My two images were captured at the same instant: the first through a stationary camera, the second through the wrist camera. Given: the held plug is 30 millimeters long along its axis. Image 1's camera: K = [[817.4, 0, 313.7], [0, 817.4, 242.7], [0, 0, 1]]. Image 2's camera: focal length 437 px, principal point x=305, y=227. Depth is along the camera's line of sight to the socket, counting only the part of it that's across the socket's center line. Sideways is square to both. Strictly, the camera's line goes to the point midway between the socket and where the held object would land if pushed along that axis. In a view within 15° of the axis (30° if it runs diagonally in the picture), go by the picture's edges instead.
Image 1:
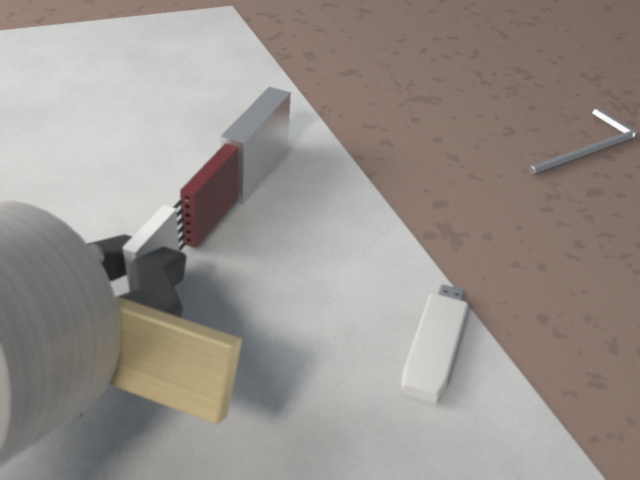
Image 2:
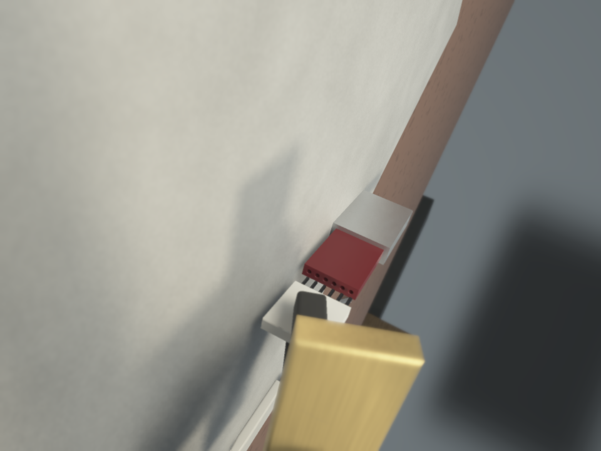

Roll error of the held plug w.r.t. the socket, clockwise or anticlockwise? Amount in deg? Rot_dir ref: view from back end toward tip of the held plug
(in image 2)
Anticlockwise, 1 degree
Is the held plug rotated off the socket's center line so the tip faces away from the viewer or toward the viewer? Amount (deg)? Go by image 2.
0 degrees
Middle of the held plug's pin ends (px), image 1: x=182, y=222
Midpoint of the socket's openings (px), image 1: x=188, y=220
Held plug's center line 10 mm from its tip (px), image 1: x=167, y=240
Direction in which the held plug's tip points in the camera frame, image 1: [0.38, -0.57, 0.73]
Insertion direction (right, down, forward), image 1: [0.38, -0.57, 0.73]
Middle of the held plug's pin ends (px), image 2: x=328, y=288
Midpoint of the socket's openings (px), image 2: x=329, y=281
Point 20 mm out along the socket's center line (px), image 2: x=306, y=312
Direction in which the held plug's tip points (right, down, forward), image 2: [0.43, -0.42, 0.80]
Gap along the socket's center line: 3 mm
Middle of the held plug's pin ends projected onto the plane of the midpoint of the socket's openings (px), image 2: x=332, y=283
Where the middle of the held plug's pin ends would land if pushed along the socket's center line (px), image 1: x=188, y=217
